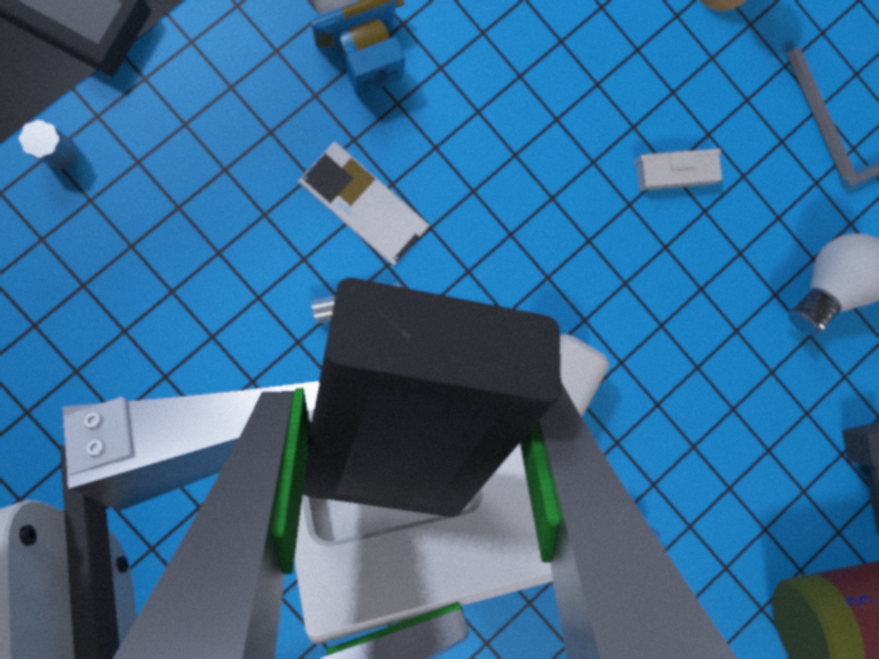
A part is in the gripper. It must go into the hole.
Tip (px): [384, 473]
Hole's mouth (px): [391, 484]
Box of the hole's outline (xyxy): [302, 431, 481, 543]
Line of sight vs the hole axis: 17.6°
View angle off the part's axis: 21.9°
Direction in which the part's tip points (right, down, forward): [-0.23, 0.51, 0.83]
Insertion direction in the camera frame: [-0.10, 0.50, 0.86]
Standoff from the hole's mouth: 12.0 mm
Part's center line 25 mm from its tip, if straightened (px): [388, 433]
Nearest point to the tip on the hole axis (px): [394, 469]
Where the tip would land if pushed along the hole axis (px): [382, 488]
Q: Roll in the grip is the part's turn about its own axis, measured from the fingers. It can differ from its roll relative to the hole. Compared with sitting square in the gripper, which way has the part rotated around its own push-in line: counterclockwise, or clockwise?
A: It has rotated clockwise, by 6.9 degrees.
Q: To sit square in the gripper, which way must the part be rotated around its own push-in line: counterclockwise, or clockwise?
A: It must be rotated counterclockwise, by 6.9 degrees.
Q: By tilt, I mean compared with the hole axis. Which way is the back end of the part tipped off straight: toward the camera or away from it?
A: The back end is tipped away from the camera.
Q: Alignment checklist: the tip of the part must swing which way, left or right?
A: right
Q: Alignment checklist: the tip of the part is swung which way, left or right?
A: left
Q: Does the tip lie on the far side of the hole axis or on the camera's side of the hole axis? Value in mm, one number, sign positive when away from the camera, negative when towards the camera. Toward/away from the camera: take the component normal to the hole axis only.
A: -1.2
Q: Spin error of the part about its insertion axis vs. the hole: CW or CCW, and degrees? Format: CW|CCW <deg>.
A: CW 19.2
